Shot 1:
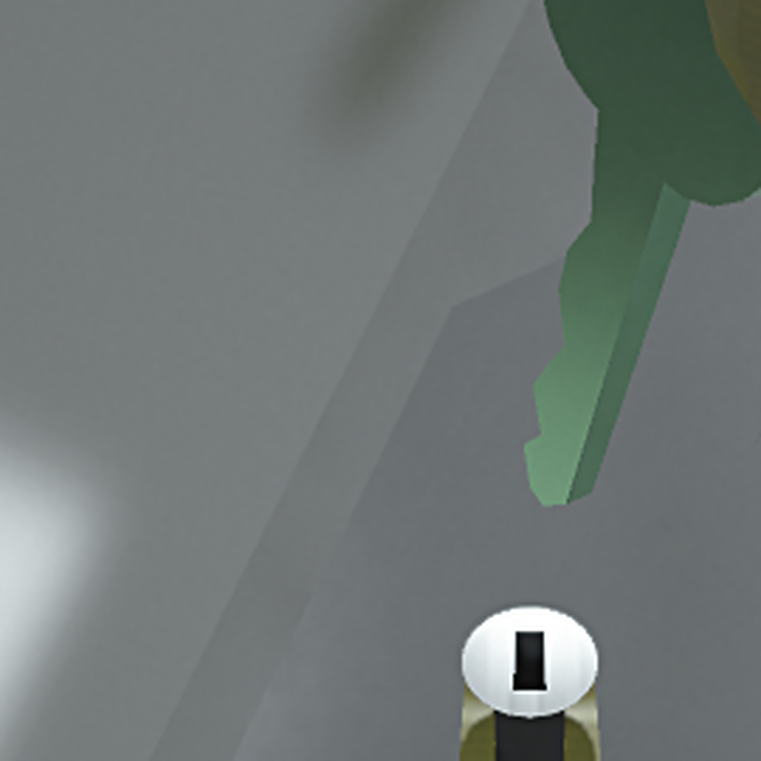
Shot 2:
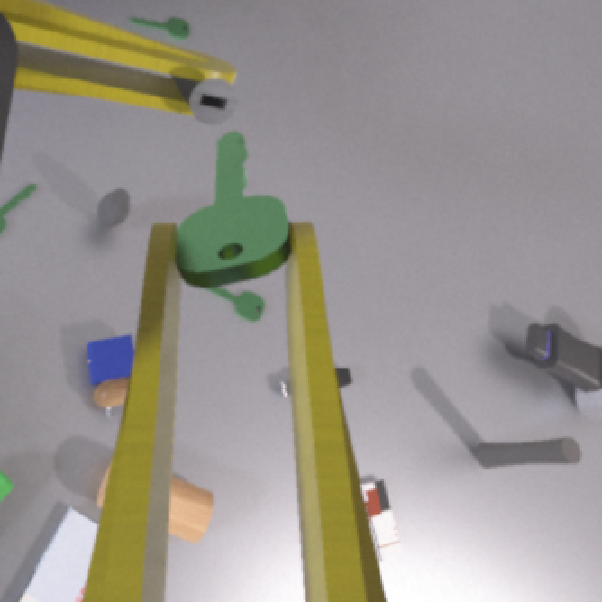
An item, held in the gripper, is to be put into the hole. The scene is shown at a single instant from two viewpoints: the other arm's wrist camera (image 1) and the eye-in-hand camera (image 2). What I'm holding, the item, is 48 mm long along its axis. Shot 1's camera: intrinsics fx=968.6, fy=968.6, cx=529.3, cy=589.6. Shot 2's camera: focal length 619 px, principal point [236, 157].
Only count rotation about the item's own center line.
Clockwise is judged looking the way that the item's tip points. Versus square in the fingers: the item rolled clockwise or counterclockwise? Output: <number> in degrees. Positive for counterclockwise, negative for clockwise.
+15

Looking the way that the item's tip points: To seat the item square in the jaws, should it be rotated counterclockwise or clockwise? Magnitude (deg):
Clockwise, 15°

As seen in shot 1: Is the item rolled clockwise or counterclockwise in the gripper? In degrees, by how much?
Counterclockwise, 15°
